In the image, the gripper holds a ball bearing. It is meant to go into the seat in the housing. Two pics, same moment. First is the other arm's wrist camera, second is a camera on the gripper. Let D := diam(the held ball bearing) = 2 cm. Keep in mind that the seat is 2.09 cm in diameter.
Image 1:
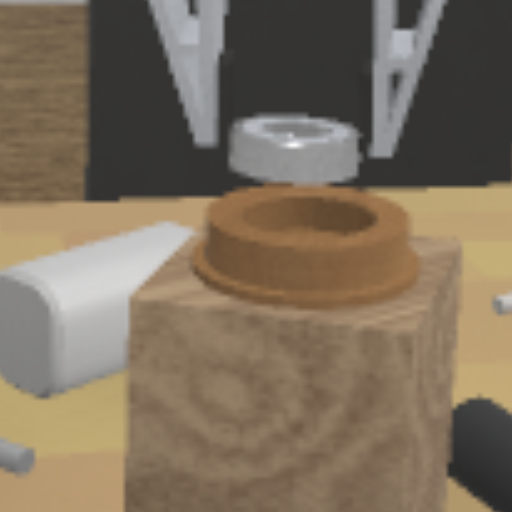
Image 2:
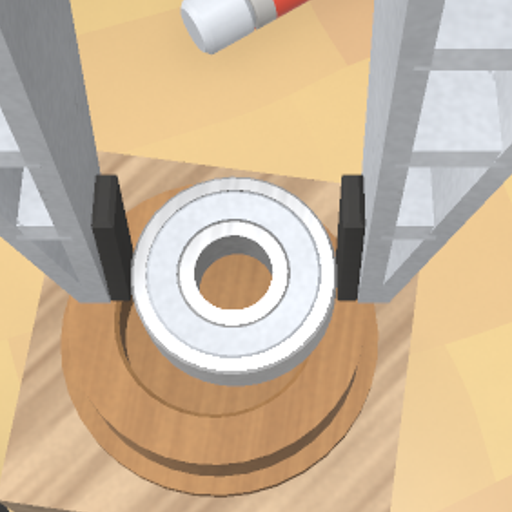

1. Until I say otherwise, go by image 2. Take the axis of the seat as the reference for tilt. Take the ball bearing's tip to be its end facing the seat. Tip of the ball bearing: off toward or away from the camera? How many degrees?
Away, 3°
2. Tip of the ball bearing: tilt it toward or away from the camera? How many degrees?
Toward, 3°
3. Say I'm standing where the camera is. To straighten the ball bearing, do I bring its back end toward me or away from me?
Away
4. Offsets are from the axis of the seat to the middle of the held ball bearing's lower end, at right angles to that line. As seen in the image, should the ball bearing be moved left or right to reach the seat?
Left
